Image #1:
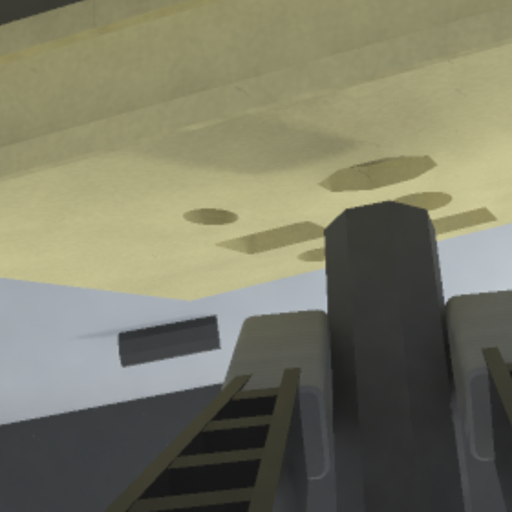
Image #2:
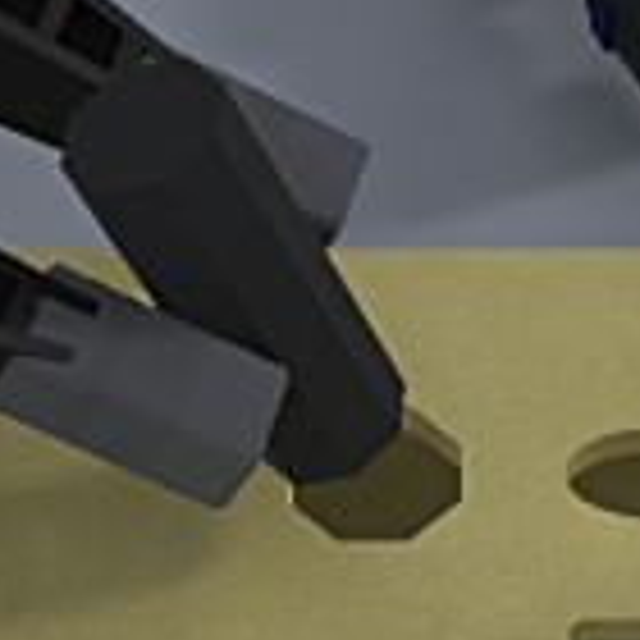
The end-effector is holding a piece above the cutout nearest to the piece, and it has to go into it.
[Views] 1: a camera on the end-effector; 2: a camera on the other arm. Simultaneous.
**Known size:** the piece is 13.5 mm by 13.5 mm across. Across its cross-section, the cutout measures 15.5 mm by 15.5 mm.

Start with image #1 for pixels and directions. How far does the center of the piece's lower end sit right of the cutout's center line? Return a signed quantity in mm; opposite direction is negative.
-1
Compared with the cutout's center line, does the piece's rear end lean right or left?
left
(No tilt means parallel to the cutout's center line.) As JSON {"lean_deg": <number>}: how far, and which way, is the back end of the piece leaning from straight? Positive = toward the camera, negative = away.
{"lean_deg": 18.7}
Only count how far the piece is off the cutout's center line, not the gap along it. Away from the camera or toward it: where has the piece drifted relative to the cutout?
Toward it
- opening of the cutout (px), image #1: [378, 174]
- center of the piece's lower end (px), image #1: [380, 229]
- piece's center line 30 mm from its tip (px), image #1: [401, 473]
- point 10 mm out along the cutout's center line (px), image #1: [392, 247]
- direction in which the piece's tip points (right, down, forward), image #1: [-0.10, -0.78, 0.62]
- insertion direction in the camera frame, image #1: [-0.20, -0.92, 0.33]
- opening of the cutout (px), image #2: [376, 473]
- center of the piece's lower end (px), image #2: [332, 421]
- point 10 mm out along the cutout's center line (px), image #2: [371, 402]
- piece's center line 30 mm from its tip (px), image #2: [191, 202]
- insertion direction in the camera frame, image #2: [-0.02, 0.63, 0.78]
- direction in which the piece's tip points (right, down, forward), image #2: [0.31, 0.58, 0.75]
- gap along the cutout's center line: 8 mm
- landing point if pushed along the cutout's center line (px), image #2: [337, 477]
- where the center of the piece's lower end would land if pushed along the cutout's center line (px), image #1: [368, 170]
